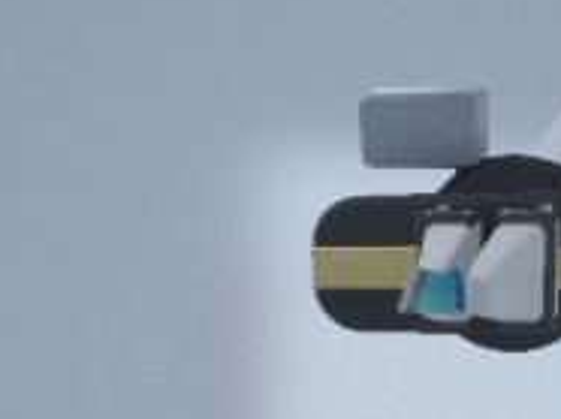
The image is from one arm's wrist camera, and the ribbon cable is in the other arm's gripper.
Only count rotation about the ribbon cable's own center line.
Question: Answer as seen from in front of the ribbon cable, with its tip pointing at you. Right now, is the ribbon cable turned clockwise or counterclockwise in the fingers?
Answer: Clockwise

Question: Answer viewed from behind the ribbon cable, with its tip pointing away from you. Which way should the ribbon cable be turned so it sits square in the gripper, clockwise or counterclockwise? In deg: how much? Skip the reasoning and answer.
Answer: 19° clockwise
